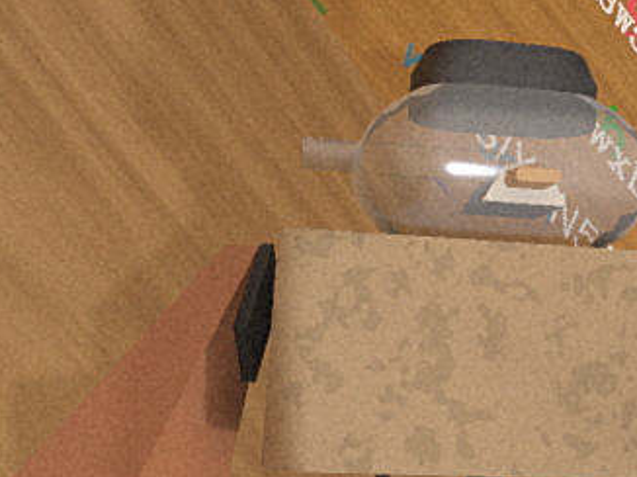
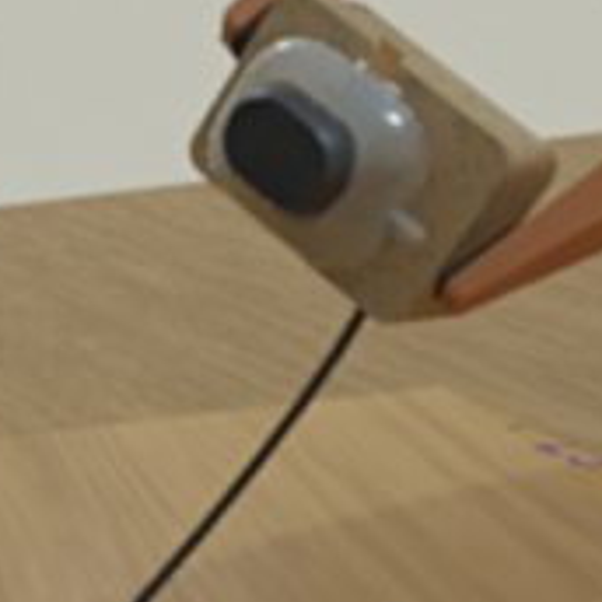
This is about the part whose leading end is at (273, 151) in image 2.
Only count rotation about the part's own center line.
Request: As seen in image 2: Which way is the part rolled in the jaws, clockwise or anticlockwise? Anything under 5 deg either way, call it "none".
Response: anticlockwise
